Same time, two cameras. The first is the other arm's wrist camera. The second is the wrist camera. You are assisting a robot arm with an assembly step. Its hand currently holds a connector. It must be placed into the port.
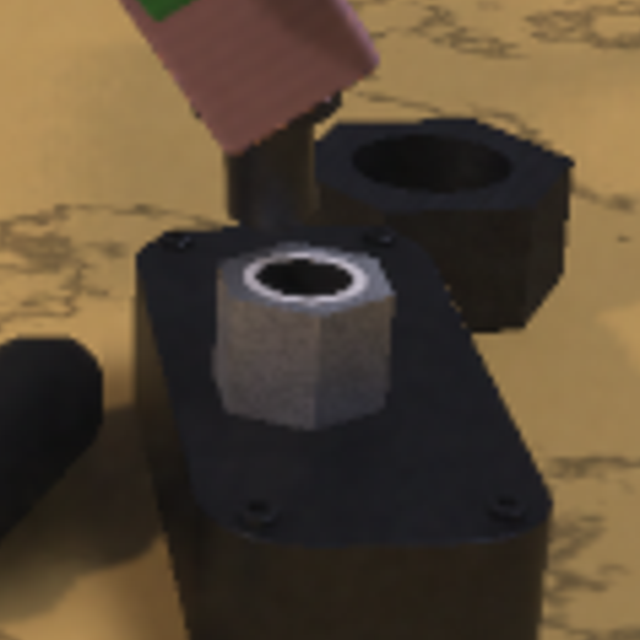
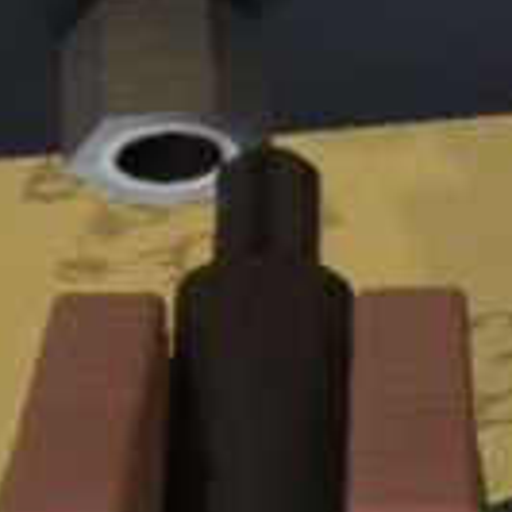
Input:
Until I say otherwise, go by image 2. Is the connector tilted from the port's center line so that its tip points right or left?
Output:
Right
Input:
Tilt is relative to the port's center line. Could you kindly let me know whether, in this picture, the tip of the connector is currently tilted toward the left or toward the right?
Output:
The tip is tilted toward the right.
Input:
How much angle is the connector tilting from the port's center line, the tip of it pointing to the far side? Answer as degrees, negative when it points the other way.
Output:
5
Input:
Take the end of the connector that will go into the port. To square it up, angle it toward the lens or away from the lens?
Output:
Toward the lens
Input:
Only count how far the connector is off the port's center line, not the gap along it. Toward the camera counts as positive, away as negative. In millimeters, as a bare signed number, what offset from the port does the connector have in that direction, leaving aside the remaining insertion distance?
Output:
2.7
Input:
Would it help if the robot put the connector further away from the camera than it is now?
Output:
Yes
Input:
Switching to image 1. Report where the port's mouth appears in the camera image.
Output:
(305, 278)
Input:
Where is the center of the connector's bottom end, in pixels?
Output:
(271, 218)
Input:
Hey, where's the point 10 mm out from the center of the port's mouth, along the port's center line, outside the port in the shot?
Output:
(310, 189)
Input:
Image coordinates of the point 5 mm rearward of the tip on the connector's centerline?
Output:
(269, 177)
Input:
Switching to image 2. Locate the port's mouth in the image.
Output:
(169, 158)
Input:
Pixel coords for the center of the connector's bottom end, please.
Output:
(269, 166)
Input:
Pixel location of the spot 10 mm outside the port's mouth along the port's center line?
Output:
(174, 255)
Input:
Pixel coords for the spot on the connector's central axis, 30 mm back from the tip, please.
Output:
(259, 469)
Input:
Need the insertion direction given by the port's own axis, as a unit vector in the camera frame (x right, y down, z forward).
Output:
[-0.11, -0.86, 0.50]
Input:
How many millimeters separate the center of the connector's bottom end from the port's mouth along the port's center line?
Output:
3.0 mm
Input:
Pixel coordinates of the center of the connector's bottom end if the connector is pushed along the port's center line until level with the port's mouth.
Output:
(267, 137)
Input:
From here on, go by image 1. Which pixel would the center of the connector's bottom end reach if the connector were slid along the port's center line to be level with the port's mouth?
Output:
(270, 244)
